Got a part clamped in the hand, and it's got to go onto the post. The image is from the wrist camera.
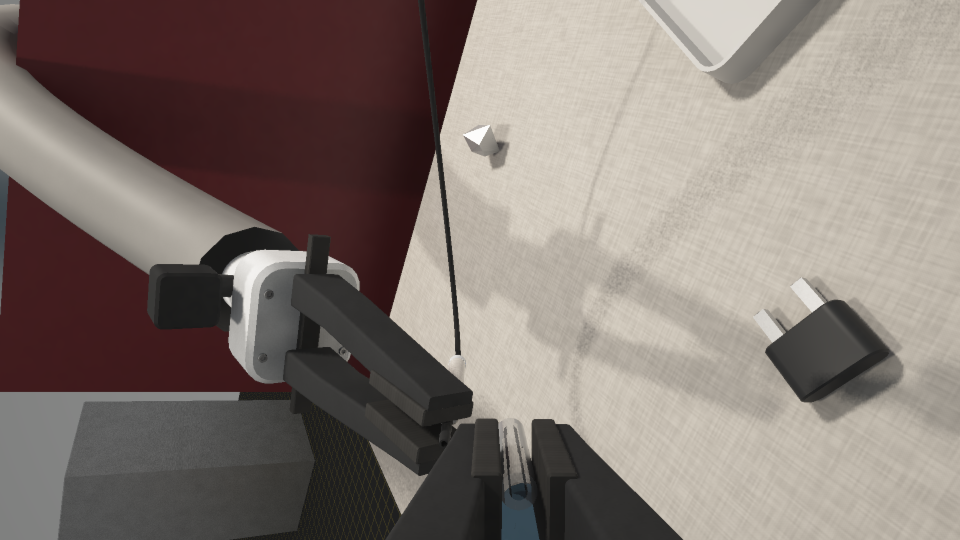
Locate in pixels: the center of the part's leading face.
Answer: [510, 431]
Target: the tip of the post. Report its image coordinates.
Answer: [443, 443]
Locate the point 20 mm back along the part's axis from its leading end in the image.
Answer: [513, 452]
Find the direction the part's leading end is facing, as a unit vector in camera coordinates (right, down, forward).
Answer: [0.01, -0.01, 1.00]
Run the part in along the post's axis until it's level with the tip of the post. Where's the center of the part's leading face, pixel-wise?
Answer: [510, 430]
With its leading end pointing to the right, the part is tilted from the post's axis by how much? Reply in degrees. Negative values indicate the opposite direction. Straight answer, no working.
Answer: 1
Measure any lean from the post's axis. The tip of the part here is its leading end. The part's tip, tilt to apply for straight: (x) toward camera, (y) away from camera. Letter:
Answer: x
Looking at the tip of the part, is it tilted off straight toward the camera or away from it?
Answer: Away
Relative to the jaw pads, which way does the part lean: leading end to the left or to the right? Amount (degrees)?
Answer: 0°
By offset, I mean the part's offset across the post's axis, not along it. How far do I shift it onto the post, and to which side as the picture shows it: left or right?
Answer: 21.9 mm to the left
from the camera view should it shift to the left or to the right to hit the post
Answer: to the left
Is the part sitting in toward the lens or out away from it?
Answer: in
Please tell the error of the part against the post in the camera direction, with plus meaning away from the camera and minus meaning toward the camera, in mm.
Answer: -4.8 mm
